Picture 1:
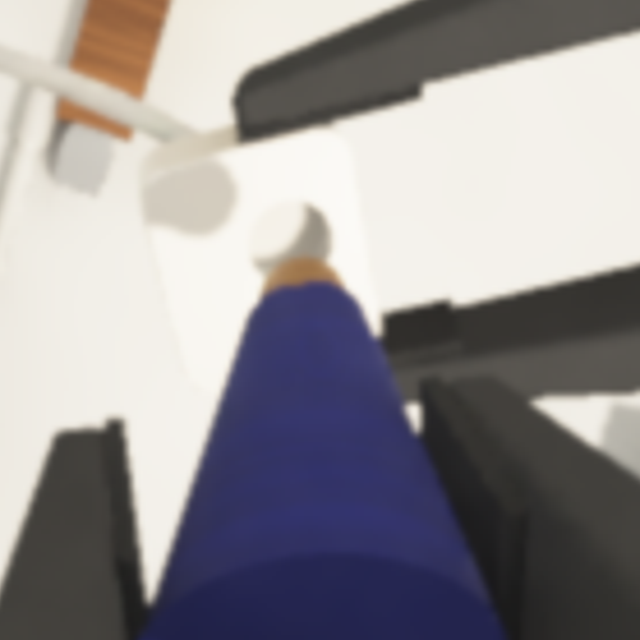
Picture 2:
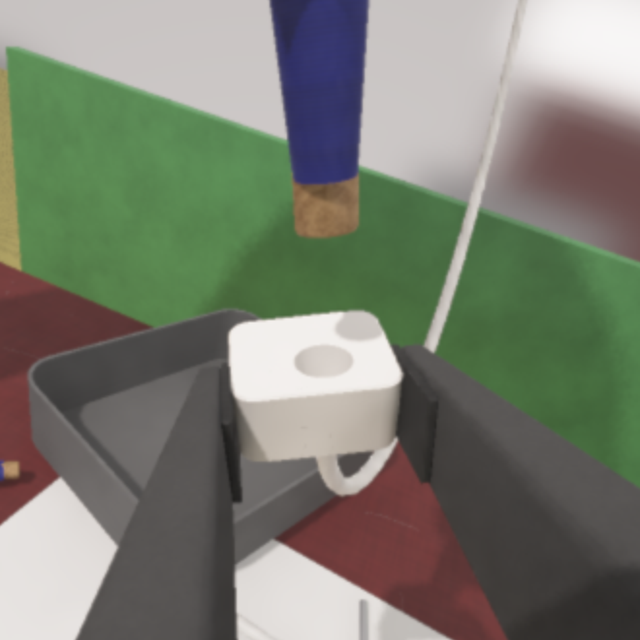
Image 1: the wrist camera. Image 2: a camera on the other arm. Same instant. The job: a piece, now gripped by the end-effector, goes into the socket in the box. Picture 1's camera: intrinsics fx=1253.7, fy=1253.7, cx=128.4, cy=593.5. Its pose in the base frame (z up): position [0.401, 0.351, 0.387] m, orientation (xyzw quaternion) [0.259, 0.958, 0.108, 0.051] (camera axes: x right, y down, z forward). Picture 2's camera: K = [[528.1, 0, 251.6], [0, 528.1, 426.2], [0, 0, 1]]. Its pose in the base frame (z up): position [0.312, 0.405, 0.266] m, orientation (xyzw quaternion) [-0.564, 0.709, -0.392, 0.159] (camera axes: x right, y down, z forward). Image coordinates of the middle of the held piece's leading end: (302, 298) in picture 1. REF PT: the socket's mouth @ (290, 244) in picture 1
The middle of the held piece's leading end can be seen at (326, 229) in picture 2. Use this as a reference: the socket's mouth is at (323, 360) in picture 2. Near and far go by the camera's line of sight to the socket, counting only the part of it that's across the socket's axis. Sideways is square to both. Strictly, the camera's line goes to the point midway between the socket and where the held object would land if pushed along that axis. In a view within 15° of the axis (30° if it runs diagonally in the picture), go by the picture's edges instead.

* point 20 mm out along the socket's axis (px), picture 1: (312, 289)
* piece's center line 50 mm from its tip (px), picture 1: (309, 511)
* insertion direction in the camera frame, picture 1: [-0.02, -0.51, 0.86]
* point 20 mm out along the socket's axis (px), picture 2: (323, 262)
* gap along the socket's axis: 25.0 mm
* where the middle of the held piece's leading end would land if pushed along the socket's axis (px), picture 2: (326, 355)
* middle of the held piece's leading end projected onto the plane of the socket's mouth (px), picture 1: (277, 241)
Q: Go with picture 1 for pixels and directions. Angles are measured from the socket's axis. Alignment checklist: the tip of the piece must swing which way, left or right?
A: left
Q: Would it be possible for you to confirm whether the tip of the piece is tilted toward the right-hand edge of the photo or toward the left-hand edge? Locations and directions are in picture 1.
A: It is tilted toward the right-hand edge.
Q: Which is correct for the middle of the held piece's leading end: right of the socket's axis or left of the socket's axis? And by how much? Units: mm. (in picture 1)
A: left, 1.5 mm
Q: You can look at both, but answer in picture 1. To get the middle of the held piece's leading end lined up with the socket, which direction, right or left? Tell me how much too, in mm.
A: right, 1.5 mm
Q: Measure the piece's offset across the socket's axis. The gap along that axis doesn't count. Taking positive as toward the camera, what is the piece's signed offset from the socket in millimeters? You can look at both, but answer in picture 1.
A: +1.2 mm
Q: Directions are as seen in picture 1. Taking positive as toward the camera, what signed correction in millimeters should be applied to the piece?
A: -1.2 mm
